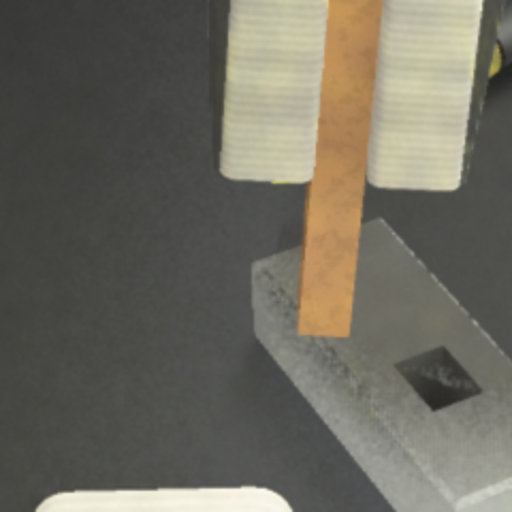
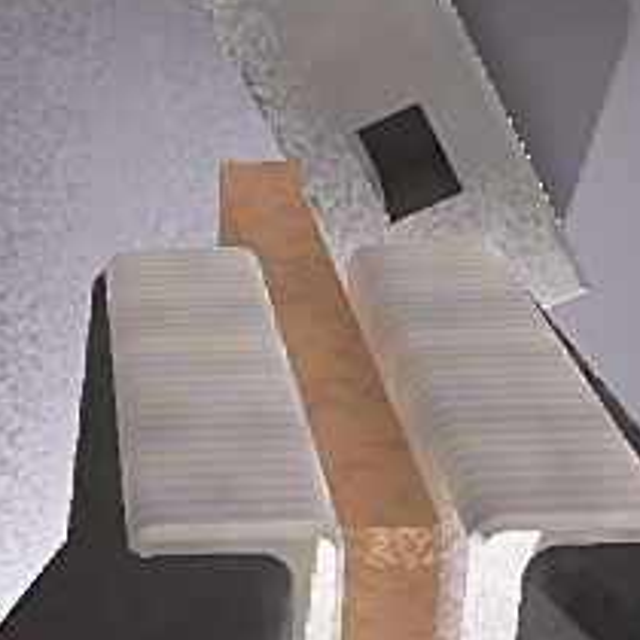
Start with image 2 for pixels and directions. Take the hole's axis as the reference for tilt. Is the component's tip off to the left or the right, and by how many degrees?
The left, 6°
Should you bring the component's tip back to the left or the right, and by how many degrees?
The right, 6°
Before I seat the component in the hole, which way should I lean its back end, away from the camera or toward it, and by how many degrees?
Away from the camera, by 2 degrees.
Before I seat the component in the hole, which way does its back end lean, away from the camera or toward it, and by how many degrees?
Toward the camera, by 2 degrees.
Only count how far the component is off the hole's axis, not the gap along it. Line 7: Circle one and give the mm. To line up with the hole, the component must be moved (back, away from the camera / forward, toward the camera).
Back, away from the camera, 3.0 mm
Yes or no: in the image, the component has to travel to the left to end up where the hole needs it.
No
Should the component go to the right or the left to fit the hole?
It should go to the right.
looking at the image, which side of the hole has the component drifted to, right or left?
left
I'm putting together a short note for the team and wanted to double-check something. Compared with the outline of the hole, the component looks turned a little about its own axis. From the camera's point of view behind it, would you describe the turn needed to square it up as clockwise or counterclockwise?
Counterclockwise
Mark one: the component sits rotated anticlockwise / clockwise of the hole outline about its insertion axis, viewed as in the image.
clockwise
